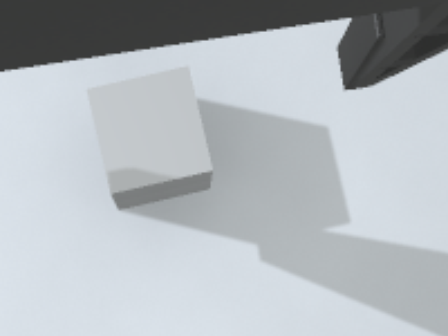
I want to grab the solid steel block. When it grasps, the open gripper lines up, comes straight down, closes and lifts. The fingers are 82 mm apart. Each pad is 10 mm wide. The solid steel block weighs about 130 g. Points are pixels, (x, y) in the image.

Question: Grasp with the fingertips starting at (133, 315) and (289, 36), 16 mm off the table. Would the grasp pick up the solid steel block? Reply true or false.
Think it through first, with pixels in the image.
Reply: Way in: clear.
The fingers overlap it by 8 mm from their tips.
They meet a corner or a slope.
That's too steep for friction to hold.
Answer: false
